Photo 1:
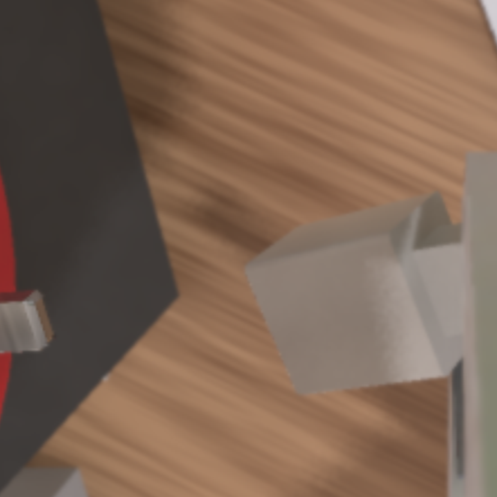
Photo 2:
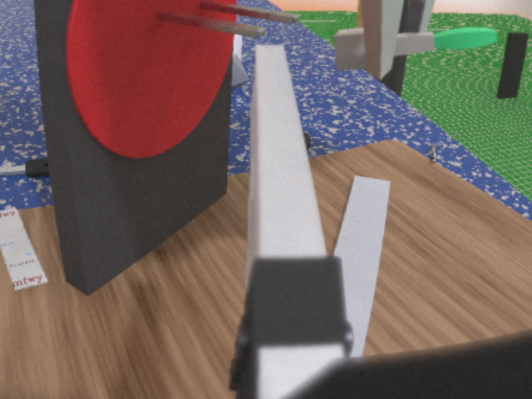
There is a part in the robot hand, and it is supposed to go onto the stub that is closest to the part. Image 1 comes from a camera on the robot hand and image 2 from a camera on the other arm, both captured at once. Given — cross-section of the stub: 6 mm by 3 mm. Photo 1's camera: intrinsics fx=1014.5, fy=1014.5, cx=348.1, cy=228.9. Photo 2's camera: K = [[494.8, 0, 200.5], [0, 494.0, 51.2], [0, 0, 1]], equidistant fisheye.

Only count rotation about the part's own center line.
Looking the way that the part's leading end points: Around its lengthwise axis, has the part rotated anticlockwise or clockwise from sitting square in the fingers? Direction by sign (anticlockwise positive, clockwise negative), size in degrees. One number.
-21
